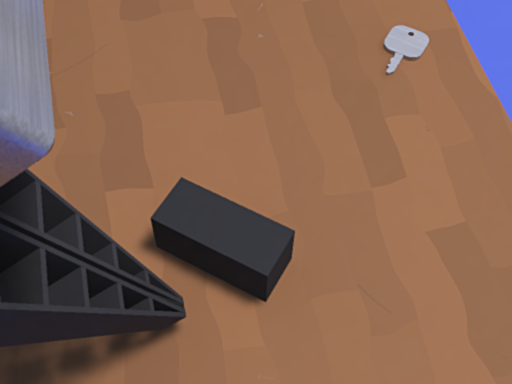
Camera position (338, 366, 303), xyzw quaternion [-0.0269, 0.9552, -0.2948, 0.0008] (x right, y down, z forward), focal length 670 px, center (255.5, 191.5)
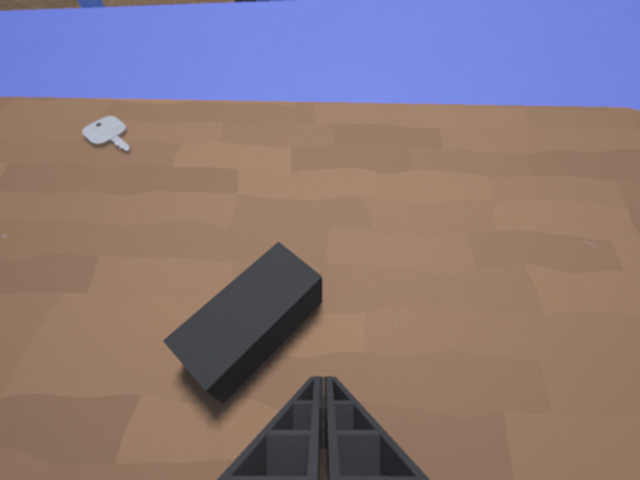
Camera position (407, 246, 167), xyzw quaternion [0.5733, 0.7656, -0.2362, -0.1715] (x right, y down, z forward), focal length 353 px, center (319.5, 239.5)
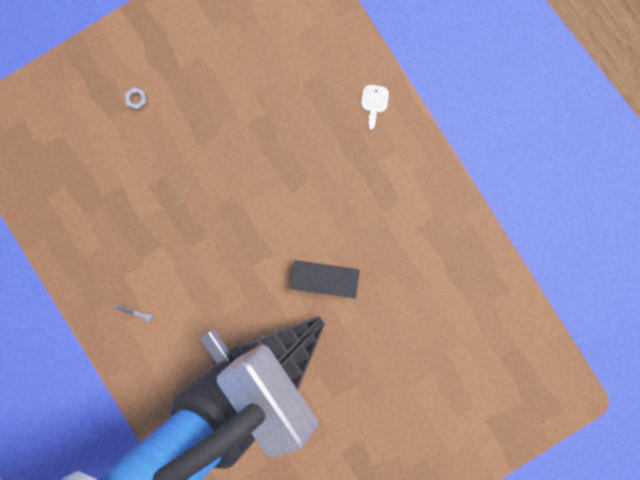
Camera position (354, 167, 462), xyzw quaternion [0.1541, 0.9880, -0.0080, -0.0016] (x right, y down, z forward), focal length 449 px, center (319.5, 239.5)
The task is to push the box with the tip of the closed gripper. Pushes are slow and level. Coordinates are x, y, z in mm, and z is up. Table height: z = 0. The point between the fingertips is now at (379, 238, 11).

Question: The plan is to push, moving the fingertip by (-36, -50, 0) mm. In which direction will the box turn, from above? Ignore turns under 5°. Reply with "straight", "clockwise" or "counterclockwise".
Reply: counterclockwise

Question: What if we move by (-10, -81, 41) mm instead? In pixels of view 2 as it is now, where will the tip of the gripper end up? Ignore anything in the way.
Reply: (118, 278)

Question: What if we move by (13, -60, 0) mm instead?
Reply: (178, 382)

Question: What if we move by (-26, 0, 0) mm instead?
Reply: (339, 334)

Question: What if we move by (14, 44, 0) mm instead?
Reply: (425, 466)
